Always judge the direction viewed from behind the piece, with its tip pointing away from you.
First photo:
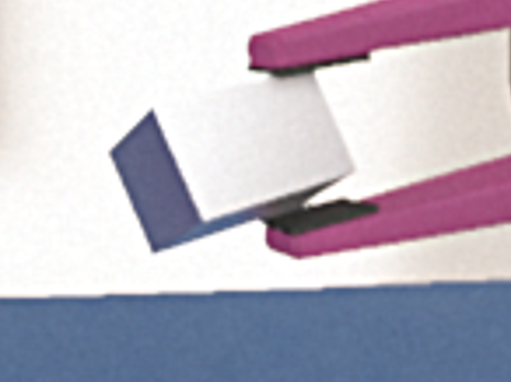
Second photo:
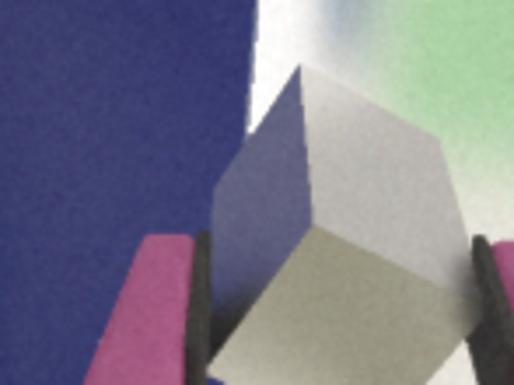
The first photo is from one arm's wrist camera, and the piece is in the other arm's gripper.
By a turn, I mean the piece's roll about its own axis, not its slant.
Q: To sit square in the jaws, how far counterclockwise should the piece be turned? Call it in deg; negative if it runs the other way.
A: 29
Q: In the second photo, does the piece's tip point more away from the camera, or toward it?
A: away
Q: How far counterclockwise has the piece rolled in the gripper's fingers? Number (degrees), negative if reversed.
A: -29
